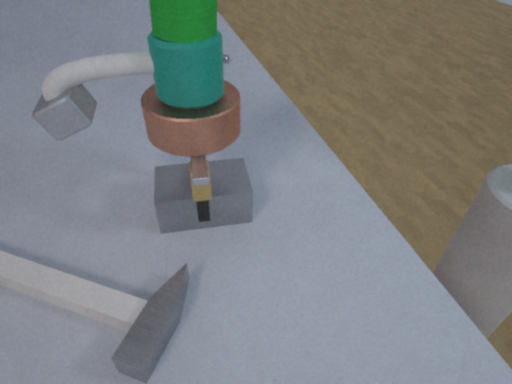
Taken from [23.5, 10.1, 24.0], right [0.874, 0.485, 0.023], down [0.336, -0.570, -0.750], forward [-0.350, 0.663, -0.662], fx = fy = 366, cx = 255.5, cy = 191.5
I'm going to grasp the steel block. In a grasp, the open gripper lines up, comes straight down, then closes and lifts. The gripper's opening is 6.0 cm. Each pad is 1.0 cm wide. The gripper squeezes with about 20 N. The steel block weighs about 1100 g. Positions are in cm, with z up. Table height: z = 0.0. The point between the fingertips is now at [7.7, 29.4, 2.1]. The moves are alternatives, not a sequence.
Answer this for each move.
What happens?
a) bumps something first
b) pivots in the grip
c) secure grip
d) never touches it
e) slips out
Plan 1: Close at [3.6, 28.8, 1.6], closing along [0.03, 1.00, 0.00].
e
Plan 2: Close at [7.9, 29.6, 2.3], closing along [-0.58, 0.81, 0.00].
c
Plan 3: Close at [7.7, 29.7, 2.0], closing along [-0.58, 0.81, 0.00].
c
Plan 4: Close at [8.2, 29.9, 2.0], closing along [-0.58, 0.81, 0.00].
c
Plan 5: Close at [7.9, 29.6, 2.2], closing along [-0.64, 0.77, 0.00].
c
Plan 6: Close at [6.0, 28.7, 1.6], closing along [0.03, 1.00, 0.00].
a
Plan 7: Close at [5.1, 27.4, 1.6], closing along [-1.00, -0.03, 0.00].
a
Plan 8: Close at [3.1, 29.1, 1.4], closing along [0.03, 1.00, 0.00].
e
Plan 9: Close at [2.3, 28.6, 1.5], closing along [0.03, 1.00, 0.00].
d
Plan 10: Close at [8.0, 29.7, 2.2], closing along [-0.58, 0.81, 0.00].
c
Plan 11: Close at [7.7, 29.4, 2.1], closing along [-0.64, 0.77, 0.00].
c
